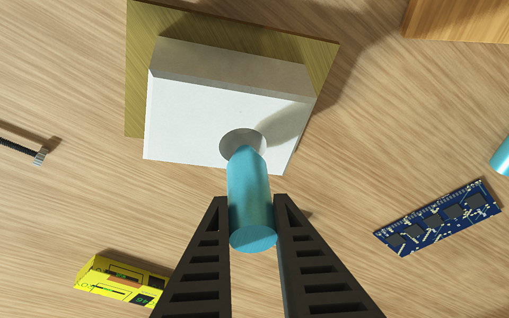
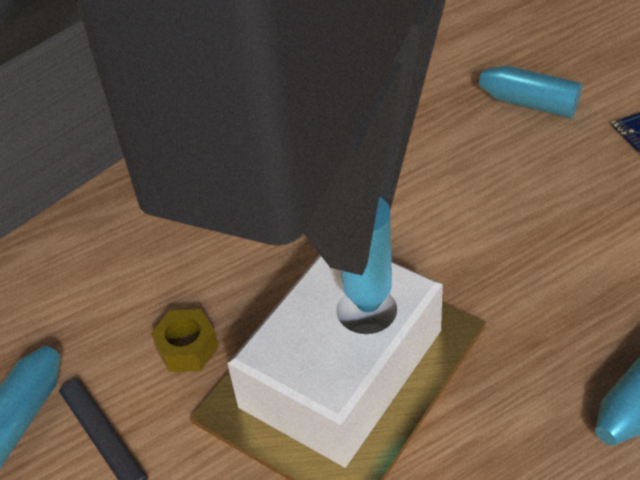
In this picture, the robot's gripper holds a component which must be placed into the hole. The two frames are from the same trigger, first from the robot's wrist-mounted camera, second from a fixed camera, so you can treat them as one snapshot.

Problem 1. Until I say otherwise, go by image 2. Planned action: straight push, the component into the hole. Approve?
Yes. It's lined up and straight, so guide it straight in.
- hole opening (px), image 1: (242, 146)
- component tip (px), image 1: (245, 151)
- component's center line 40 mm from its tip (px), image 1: (252, 235)
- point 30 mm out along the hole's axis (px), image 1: (247, 204)
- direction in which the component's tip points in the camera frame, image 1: [-0.08, -0.68, 0.73]
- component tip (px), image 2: (368, 303)
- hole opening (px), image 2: (366, 309)
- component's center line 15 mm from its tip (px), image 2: (366, 272)
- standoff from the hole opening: 2.5 mm
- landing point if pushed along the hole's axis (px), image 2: (368, 308)
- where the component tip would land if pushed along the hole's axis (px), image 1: (244, 147)
